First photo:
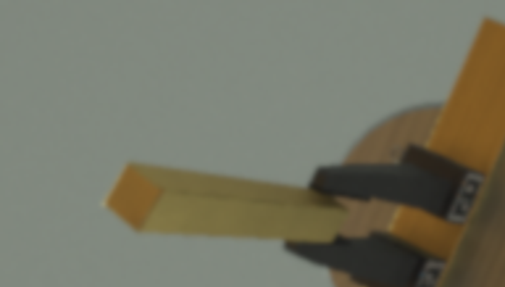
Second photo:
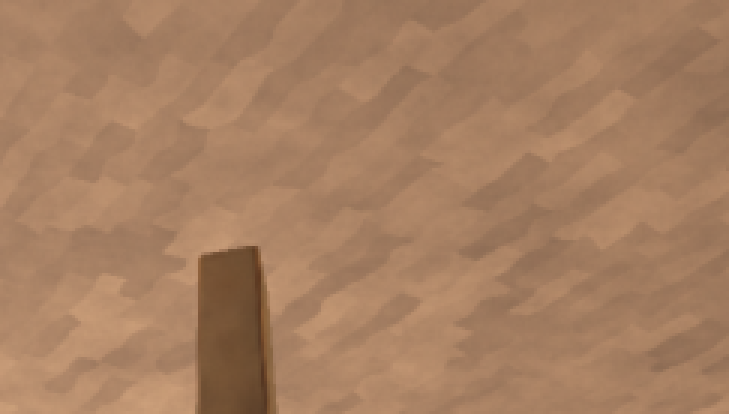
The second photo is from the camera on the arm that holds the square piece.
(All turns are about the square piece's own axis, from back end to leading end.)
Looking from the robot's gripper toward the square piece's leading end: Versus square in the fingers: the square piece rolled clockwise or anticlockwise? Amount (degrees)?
10 degrees anticlockwise
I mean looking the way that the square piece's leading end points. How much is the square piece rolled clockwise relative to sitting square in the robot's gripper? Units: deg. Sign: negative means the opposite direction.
-10
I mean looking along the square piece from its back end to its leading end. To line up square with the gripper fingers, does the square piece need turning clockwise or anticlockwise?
Clockwise
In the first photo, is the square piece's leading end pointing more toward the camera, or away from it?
Toward
